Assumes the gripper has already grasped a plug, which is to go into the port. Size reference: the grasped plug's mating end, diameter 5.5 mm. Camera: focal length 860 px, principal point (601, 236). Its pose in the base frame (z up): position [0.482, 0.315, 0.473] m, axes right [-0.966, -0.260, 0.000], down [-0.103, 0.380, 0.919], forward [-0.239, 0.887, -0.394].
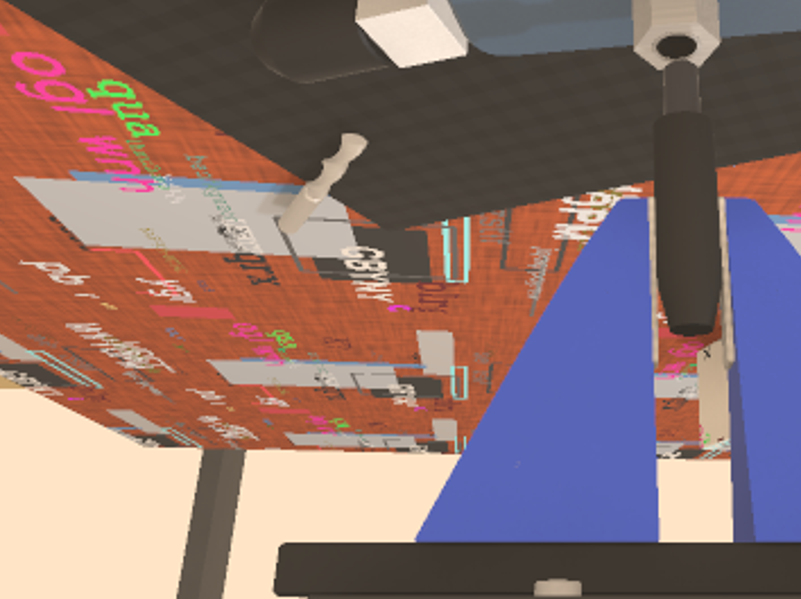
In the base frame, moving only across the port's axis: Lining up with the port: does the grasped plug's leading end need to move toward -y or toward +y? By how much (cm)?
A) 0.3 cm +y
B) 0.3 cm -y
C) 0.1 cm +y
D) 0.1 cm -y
B

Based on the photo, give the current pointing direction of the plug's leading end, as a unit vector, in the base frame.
[0.00, 0.00, -1.00]

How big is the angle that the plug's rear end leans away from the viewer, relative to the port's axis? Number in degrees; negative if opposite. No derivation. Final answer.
0

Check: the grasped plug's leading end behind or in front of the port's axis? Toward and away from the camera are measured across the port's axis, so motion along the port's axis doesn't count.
Behind

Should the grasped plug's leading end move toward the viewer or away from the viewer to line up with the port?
Toward
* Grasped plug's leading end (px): (680, 66)
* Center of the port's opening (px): (676, 46)
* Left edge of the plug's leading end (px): (668, 67)
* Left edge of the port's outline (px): (656, 48)
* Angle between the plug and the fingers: 0°
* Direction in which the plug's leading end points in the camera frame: [0.00, -0.92, 0.39]
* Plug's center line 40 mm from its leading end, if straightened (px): (690, 308)
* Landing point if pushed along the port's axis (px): (680, 57)
